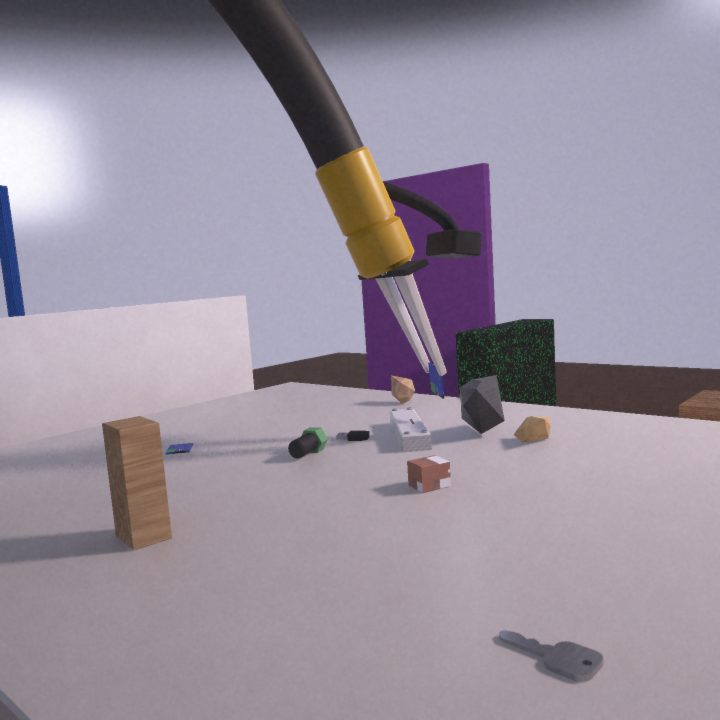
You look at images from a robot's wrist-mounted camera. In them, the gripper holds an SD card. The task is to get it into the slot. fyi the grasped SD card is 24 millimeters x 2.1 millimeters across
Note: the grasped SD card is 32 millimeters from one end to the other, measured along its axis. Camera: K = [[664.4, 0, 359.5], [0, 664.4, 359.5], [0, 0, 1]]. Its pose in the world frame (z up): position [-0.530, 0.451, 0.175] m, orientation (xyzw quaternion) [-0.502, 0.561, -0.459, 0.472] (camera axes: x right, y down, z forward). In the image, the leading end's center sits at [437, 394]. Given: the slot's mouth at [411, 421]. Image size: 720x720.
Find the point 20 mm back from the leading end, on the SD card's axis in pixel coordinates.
[435, 377]
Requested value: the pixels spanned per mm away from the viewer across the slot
0.2
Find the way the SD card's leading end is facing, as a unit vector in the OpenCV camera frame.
[0.15, 0.91, 0.38]
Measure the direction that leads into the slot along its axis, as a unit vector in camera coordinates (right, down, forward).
[0.07, 0.99, 0.13]
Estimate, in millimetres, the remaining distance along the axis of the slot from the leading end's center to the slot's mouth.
26 mm
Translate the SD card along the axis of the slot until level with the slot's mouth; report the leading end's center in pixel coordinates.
[439, 418]
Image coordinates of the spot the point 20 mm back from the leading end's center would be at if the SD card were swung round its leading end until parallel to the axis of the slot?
[436, 375]
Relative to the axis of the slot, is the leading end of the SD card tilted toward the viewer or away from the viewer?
away
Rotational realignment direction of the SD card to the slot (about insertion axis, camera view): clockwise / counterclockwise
clockwise
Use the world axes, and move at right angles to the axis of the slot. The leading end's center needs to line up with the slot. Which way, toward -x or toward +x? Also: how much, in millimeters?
Hard to tell from this view: probably between 7 mm -x and 11 mm +x. A closer look or another angle would help.
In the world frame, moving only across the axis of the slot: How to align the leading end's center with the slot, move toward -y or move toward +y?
+y
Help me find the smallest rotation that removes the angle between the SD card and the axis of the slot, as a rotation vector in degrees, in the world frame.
[6, 14, 0]
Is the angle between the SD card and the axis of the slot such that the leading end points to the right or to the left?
right
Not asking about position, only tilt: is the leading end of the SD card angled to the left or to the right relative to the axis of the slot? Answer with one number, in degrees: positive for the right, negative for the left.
4
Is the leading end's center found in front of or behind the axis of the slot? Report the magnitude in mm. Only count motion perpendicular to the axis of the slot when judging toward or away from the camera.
Hard to tell from this view: somewhere between 4 mm in front and 15 mm behind. A closer look or another angle would help.
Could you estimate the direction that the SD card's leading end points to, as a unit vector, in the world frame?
[0.25, -0.10, -0.96]
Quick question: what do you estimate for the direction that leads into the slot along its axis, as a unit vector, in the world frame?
[0.00, 0.00, -1.00]
